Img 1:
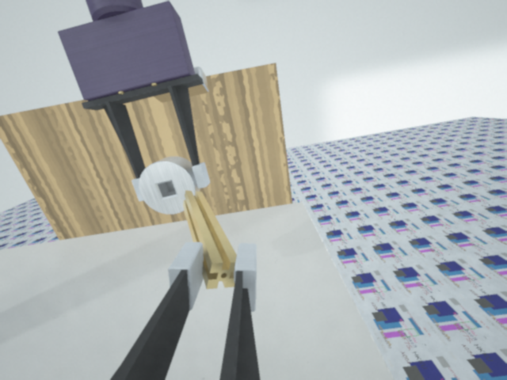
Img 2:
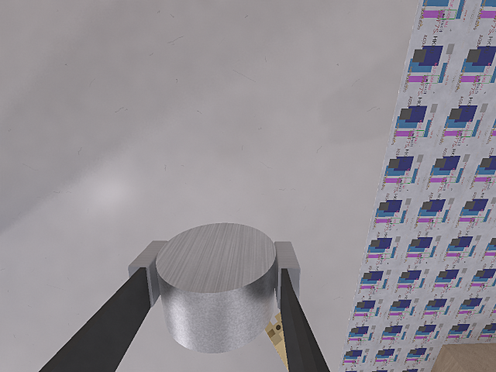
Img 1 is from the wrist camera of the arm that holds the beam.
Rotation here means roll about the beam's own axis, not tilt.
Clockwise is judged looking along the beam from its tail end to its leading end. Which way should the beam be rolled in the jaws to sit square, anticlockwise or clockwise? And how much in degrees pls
14° anticlockwise

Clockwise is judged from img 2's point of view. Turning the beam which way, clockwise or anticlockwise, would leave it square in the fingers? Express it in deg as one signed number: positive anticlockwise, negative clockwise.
-14

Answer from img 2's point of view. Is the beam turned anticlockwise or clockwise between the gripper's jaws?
anticlockwise
